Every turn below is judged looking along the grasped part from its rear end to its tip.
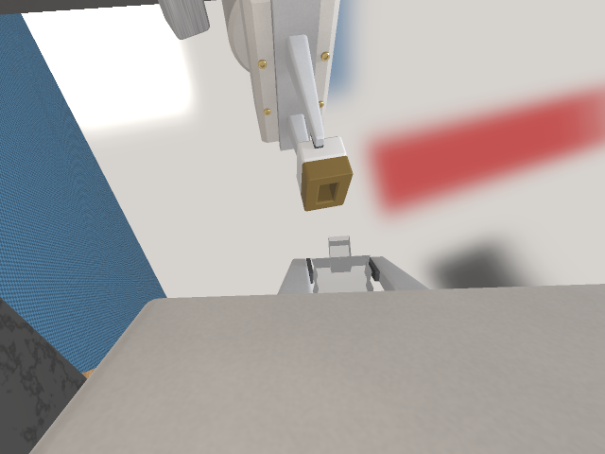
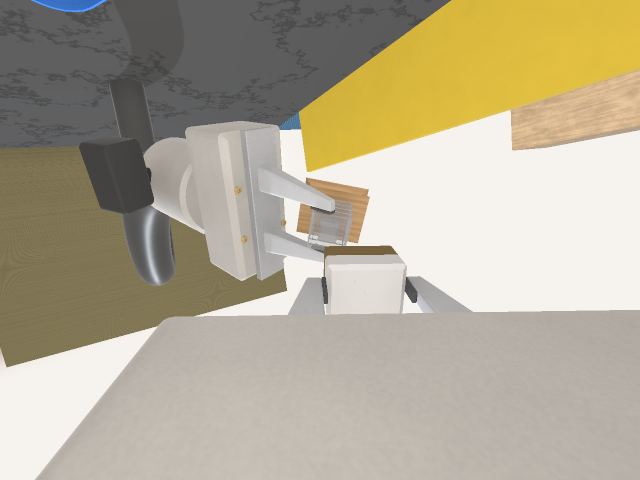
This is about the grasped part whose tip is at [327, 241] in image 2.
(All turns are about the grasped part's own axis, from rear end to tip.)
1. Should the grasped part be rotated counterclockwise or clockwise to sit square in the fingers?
Clockwise
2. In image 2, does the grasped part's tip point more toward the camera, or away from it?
Toward
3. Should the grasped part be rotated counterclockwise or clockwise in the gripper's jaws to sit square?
Clockwise
